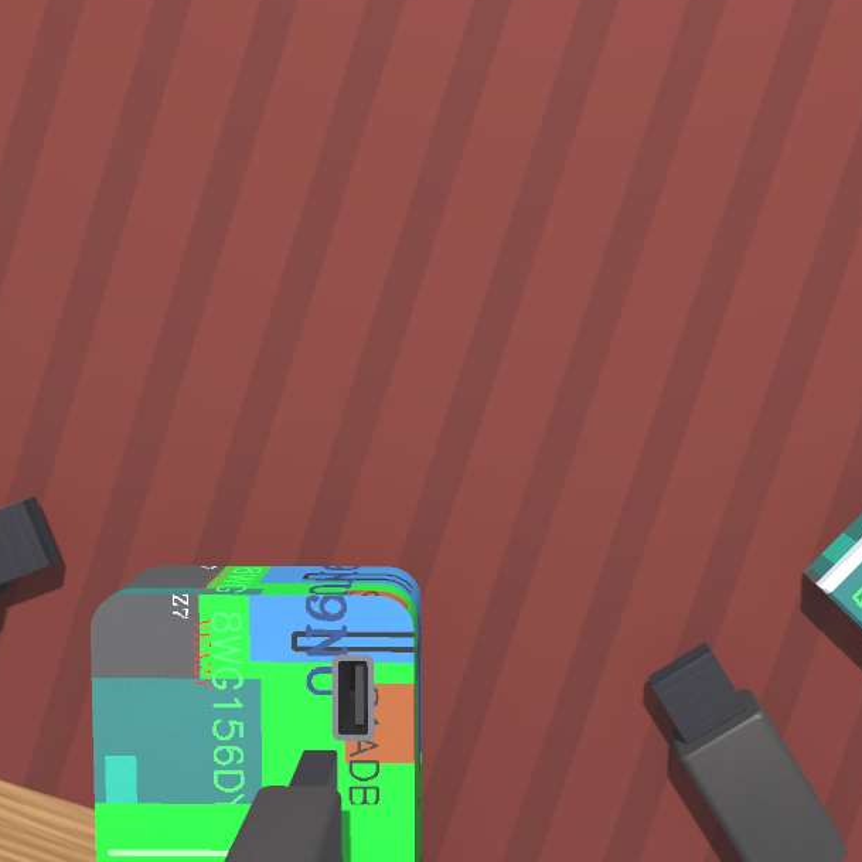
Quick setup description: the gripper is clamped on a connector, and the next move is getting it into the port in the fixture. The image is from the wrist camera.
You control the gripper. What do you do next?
It's lined up and straight, so push it straight in.
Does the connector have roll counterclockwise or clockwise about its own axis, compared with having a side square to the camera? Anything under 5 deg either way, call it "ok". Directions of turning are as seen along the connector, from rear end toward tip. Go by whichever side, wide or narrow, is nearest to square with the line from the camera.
Counterclockwise
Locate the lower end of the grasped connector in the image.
(320, 793)
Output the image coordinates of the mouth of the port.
(353, 697)
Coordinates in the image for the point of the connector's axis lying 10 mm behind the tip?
(303, 841)
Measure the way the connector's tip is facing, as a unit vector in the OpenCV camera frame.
[0.01, -0.06, 1.00]
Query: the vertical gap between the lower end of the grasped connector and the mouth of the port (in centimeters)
2.7 cm
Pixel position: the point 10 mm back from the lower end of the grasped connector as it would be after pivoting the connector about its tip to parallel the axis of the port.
(304, 841)
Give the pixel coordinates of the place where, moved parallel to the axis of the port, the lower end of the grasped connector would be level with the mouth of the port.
(353, 698)
